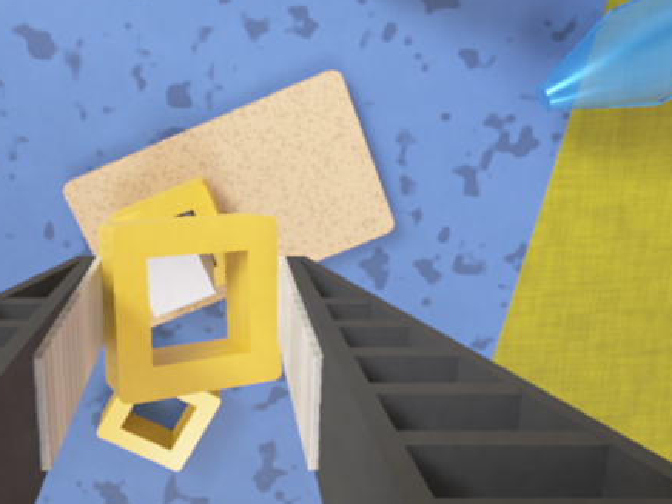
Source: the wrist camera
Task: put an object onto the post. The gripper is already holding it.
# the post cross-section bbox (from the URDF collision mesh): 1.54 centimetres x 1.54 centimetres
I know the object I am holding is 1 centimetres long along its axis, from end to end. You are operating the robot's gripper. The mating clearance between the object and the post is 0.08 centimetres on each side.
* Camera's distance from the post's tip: 15.1 cm
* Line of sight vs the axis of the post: 21°
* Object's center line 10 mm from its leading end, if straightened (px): (178, 320)

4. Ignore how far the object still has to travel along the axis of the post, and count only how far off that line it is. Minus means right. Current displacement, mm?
-2.1 mm

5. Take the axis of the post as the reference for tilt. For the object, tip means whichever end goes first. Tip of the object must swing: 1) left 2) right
2

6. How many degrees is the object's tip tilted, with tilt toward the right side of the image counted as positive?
-19°

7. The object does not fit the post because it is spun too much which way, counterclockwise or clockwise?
clockwise
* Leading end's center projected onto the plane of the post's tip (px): (186, 236)
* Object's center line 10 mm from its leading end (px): (200, 306)

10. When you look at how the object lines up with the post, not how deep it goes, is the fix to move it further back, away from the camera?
Yes

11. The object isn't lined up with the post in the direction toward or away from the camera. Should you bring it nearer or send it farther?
Farther
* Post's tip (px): (172, 277)
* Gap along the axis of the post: 36.7 mm
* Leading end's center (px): (180, 296)

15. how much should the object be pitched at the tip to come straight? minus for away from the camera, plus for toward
+14°

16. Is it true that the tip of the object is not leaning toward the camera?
Yes
